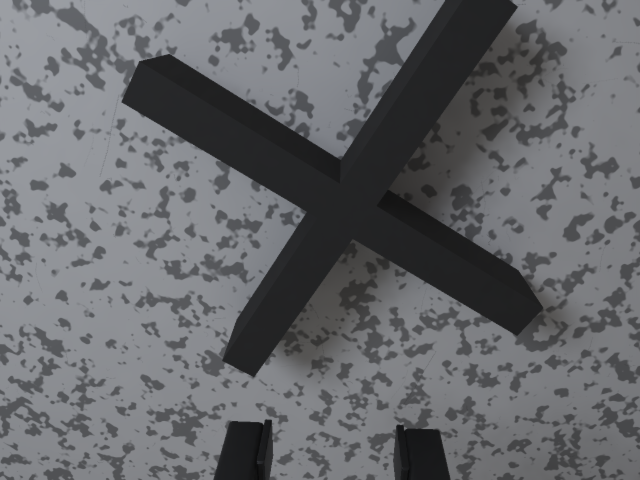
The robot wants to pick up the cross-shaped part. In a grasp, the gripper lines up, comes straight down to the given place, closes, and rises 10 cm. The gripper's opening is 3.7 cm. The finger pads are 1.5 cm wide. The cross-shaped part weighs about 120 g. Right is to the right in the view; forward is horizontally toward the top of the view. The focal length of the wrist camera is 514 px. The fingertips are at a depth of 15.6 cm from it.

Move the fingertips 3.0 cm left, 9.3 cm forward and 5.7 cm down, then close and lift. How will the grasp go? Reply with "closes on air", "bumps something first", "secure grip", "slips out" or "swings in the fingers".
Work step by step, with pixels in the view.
Open fingertips: [194, 95] and [304, 97]
Their height above the table: 1.6 cm
Way in: a finger hits the cross-shaped part at [180, 85].
Answer: bumps something first

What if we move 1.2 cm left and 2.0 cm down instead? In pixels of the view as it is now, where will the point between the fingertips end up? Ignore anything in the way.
[298, 394]

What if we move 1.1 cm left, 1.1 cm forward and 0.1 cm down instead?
[295, 406]

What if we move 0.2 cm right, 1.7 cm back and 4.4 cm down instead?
[339, 387]

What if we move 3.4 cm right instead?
[445, 443]

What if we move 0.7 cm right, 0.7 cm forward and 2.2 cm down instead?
[356, 375]

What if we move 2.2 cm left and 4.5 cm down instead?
[277, 348]

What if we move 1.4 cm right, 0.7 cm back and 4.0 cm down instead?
[372, 374]
